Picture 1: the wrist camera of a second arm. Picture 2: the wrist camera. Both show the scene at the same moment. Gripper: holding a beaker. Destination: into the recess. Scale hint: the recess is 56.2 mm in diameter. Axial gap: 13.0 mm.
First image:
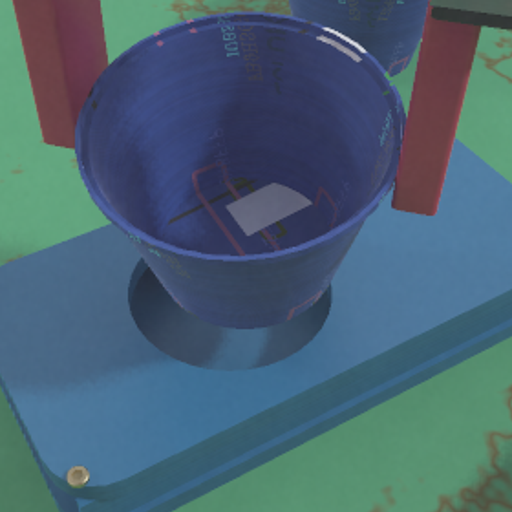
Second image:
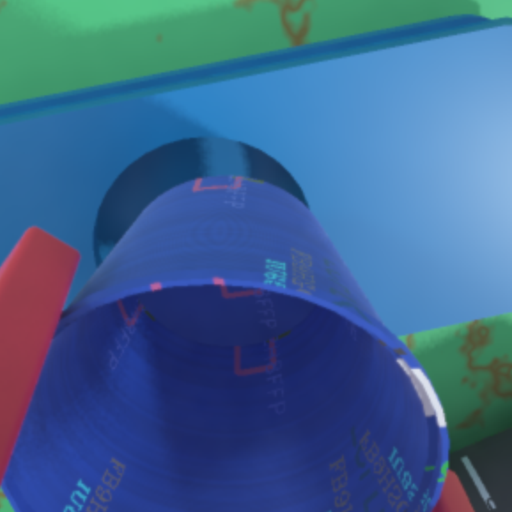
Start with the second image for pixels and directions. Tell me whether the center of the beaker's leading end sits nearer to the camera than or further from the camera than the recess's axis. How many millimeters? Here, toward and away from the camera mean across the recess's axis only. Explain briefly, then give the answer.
The second image: leading end at (227,266), recess at (204,242)
The first image: leading end at (246,250), recess at (229,288)
Let g be the gap along the axis, d the offset away from the second image's camera, and s the offset to the right in the second image
s ≈ 5.0 mm
In the second image it looks 5.8 mm out along the axis: 0.46 g + 0.89 d - 0.03 s = 5.8
In the first image it looks 10.2 mm out along the axis: 0.67 g - 0.68 d + 0.3 s = 10.2
Solving: g = 13.0 mm, d = 0.0 mm
Final answer: 0.0 mm
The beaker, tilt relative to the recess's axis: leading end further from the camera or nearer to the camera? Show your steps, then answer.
If it were straight, the beaker would be seen about 30° from end-on
It's seen about 38° from end-on
Its tail end leans 38 - 30 = 8° further from the camera, so its leading end points nearer to the camera
Final answer: Nearer
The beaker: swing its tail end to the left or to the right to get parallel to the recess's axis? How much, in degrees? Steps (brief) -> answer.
Leading end at (227,266)
30 mm back along its center line: (222,370)
If it were straight, that would be at (239,349)
The difference has a component of 18.4 px to the left
At about 5.4 px/mm, that's 18.4 / 5.4 = 3.4 mm
Its tail end leans asin(3.4 / 30) = 7° that way, so its leading end points to the right
Final answer: Right, 7 degrees
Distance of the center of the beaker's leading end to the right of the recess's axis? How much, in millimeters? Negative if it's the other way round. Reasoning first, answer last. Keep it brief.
Leading end at (227,266), recess at (204,242)
Gap along the axis ≈ 13.0 mm
Pushed straight in, it lands at (224,239)
Its miss has a component of 19.6 px to the right
Scale that way ≈ 3.94 px/mm
Offset = 19.6 / 3.94 = 5.0 mm
Final answer: +5.0
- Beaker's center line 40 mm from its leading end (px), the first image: (240,149)
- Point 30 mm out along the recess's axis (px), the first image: (229,207)
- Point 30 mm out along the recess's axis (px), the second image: (209,311)
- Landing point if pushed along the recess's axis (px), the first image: (246,282)
